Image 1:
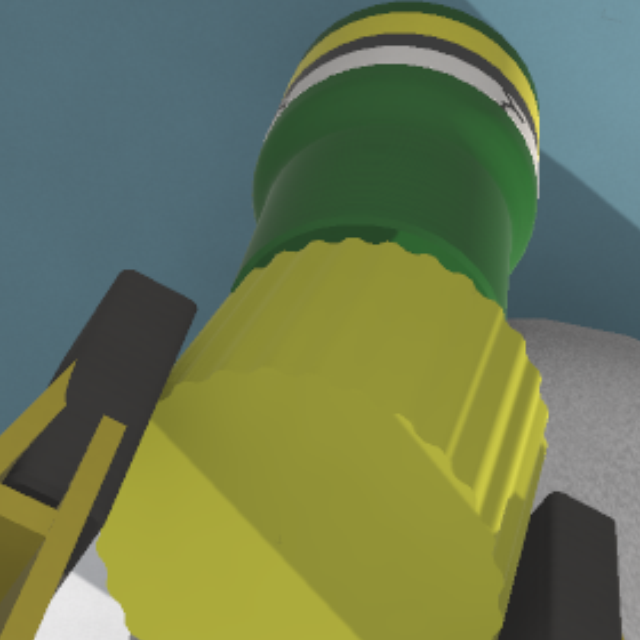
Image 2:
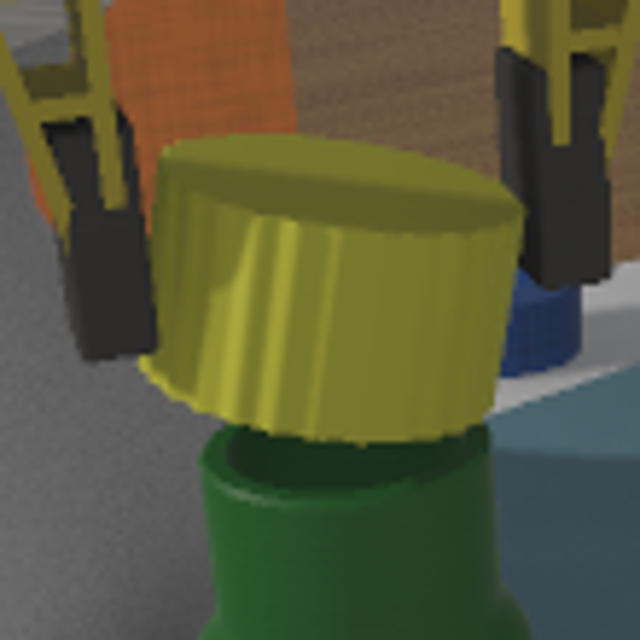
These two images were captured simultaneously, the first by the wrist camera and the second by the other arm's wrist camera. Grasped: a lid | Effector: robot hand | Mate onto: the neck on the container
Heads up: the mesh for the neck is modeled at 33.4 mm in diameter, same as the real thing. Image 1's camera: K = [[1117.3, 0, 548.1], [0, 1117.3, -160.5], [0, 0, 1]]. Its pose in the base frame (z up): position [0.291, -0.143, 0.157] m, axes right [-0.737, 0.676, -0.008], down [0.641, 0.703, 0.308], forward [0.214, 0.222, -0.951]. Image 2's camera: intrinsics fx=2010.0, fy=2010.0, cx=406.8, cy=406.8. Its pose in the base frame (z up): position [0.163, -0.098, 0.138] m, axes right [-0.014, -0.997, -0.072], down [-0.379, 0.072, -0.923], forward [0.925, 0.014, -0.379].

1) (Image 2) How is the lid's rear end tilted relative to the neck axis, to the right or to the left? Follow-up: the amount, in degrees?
right, 12°
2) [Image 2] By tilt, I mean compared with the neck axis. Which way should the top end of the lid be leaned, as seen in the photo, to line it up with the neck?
Left
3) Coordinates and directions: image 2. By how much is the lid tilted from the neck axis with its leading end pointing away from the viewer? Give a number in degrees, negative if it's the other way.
-1
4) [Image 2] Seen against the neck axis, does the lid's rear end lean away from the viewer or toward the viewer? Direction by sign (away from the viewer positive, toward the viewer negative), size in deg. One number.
1
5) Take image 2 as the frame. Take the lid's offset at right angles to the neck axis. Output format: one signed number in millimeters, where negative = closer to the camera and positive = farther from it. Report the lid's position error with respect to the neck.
-1
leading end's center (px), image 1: [372, 403]
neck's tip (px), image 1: [363, 338]
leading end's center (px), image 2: [317, 374]
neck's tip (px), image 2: [344, 441]
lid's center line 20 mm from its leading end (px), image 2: [340, 201]
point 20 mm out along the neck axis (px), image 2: [329, 273]
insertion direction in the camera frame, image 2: [0.07, 0.92, 0.38]
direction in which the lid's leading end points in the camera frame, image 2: [-0.14, 0.93, 0.34]
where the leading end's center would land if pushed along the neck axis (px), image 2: [323, 445]
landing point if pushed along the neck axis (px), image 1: [383, 346]
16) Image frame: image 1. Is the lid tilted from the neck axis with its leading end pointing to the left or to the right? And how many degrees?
right, 11°
